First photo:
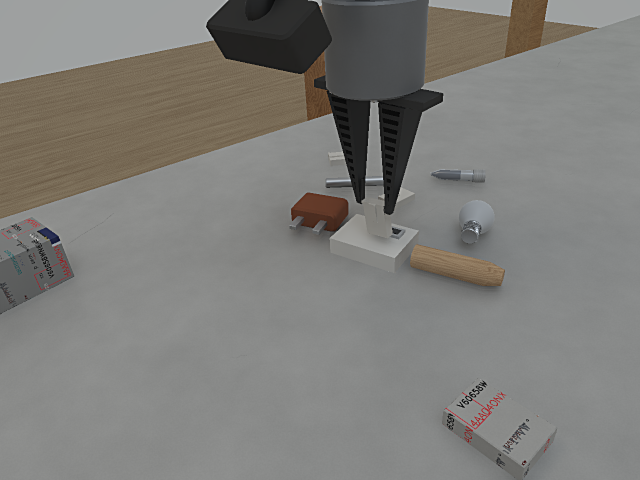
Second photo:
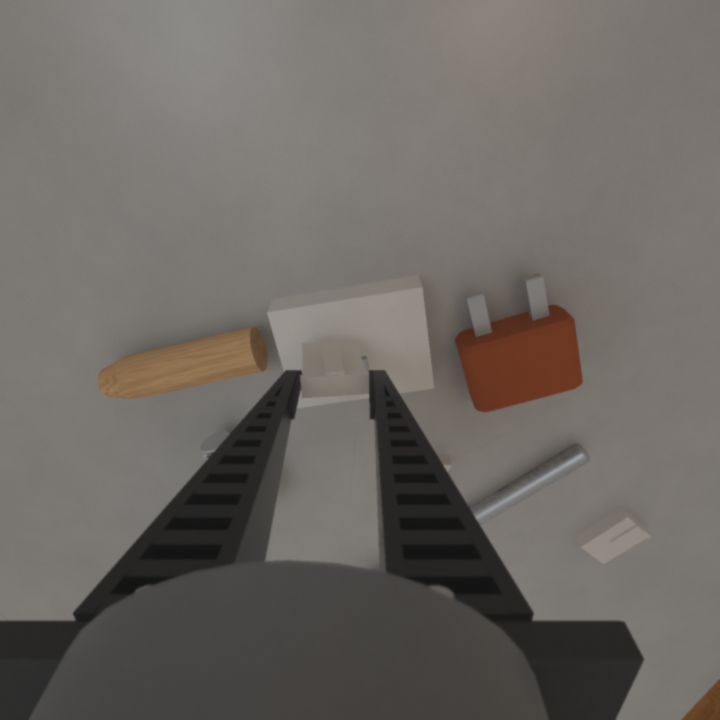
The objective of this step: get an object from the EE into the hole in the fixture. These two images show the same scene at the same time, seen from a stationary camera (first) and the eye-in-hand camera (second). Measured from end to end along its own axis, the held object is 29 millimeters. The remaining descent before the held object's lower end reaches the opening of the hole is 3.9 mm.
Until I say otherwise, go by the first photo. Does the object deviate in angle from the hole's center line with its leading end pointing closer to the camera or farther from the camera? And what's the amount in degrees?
2° closer
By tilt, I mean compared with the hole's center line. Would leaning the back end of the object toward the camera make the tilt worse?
No
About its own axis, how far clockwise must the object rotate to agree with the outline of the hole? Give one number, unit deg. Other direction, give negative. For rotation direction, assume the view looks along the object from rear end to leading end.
-10
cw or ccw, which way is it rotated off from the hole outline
cw
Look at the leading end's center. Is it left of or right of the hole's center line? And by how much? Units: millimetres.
6.3 mm left
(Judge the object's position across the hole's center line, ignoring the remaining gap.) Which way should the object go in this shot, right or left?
It should go right.
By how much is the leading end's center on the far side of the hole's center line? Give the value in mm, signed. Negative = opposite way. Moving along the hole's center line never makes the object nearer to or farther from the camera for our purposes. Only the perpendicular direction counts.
-12.8
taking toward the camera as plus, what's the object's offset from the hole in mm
+12.8 mm
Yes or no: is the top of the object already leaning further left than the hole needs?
yes
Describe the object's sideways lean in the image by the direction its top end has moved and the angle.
Left, 8°
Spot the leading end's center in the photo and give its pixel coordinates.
[380, 233]
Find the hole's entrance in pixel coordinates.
[388, 229]
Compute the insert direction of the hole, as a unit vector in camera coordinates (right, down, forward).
[0.06, 0.84, 0.55]
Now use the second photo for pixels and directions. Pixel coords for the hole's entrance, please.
[337, 376]
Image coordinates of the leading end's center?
[329, 349]
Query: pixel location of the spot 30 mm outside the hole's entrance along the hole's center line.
[333, 422]
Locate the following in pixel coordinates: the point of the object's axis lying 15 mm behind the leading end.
[332, 367]
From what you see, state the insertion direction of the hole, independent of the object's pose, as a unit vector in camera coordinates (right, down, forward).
[0.00, -0.45, 0.89]
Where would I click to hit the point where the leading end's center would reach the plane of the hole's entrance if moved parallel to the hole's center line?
[330, 344]
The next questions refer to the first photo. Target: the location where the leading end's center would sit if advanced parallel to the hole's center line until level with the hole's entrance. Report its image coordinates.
[380, 237]
